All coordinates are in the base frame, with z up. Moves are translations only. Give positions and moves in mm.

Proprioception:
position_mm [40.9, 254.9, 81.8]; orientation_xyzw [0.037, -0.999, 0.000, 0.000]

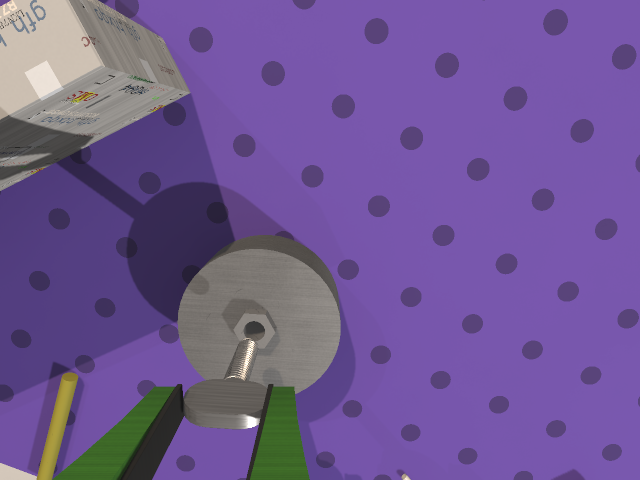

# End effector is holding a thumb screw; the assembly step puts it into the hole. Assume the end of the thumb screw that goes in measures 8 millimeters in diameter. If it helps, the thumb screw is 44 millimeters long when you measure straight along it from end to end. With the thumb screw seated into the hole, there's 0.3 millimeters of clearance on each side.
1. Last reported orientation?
[0.037, -0.999, 0.000, 0.000]
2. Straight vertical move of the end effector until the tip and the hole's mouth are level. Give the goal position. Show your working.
Now at [40.9, 254.9, 81.8]
Move by [0.0, 0.0, -14.1]
x: 40.9 + 0.0 = 40.9
y: 254.9 + 0.0 = 254.9
z: 81.8 - 14.1 = 67.7
=> [40.9, 254.9, 67.7]
